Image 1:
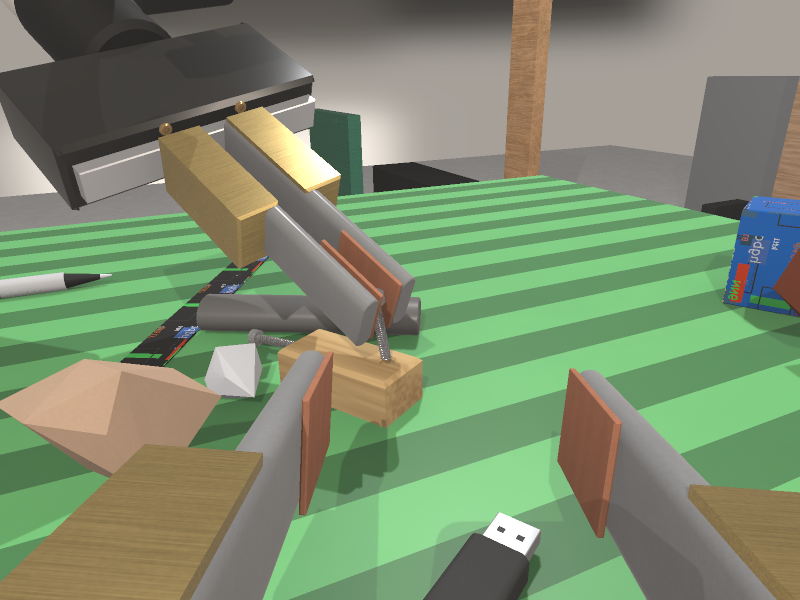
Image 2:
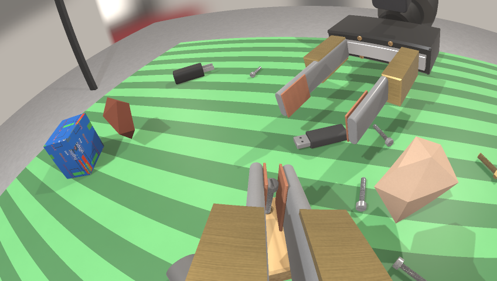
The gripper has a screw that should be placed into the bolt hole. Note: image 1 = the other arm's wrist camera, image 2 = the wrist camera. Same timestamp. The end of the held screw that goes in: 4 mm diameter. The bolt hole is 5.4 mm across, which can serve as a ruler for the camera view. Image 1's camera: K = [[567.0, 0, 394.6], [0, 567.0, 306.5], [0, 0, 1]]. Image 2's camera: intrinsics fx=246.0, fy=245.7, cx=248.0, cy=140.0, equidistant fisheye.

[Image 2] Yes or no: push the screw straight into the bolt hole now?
No. Swing the screw's rear end 11° left, pivoting on its tip. Move the screw 0.9 mm right and 1.2 mm farther from the camera. Then push it straight in.
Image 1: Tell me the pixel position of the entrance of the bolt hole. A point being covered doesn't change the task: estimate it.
[387, 360]
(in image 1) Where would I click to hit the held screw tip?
[386, 357]
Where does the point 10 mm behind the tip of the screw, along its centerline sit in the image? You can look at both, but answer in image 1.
[381, 334]
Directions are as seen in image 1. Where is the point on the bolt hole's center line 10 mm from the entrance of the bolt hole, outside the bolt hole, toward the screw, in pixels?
[386, 335]
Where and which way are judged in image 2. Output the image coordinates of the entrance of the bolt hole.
[268, 209]
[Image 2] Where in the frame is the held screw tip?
[267, 211]
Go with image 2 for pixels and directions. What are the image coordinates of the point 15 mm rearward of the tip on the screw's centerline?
[269, 196]
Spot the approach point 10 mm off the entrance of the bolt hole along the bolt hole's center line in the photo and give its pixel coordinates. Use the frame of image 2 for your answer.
[266, 200]
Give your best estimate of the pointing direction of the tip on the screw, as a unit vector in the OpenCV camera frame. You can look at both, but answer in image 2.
[-0.04, 0.76, 0.65]
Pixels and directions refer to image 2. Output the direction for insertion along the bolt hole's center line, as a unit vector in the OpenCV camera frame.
[0.15, 0.76, 0.63]
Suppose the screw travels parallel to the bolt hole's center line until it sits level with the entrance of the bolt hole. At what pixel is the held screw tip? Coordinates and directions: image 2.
[267, 211]
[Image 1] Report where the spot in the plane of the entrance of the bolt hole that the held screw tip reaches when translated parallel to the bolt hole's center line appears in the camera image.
[386, 358]
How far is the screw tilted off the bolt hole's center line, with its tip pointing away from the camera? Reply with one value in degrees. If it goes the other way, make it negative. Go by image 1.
7
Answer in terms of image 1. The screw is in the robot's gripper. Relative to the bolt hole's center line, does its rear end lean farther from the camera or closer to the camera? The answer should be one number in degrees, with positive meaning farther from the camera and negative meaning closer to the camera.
-7
